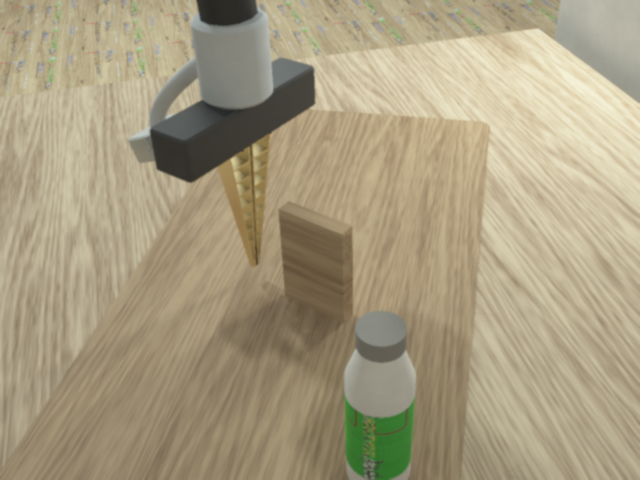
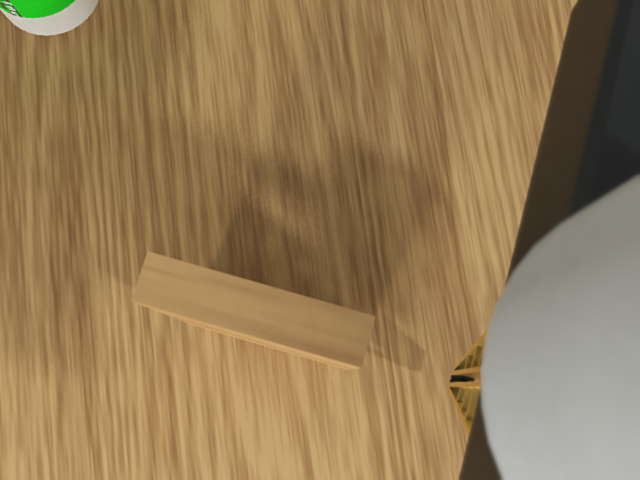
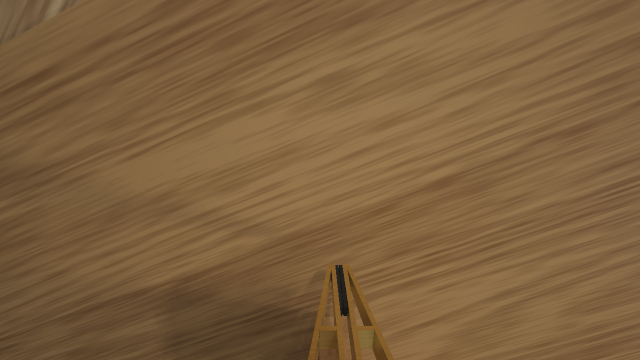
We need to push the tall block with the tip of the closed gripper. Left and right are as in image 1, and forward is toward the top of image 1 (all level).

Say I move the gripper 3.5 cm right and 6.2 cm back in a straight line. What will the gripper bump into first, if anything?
The tall block
